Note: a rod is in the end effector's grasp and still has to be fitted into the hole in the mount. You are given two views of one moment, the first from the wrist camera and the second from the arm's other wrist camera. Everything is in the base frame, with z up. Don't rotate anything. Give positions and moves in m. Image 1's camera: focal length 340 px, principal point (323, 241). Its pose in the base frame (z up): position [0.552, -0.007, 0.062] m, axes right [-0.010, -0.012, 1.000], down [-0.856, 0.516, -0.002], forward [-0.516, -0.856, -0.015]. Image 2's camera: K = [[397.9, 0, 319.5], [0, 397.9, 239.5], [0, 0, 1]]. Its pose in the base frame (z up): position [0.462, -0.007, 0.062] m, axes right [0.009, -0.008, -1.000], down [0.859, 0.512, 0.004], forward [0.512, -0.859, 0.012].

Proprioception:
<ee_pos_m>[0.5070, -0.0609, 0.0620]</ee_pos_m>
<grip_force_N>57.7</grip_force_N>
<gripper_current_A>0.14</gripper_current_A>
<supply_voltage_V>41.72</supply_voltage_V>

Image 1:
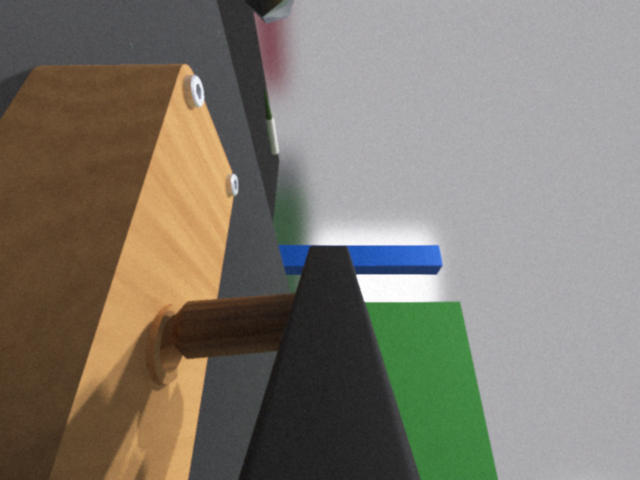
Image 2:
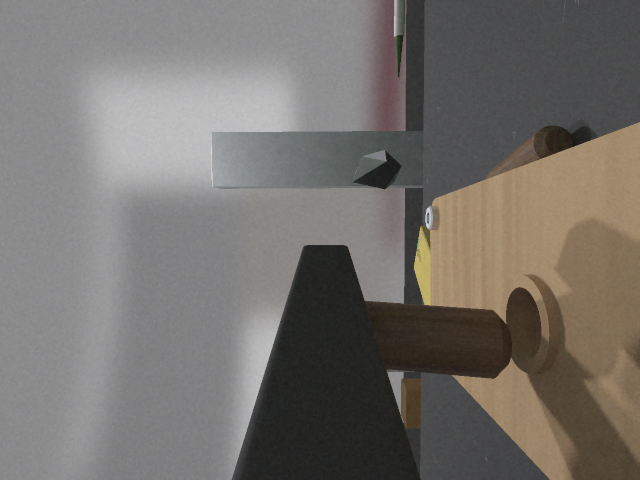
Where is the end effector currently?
[0.5070, -0.0609, 0.0620]
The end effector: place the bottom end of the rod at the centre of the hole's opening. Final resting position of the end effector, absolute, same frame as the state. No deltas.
[0.5031, -0.0615, 0.0600]
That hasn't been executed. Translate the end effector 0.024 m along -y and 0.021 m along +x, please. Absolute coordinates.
[0.5280, -0.0849, 0.0620]
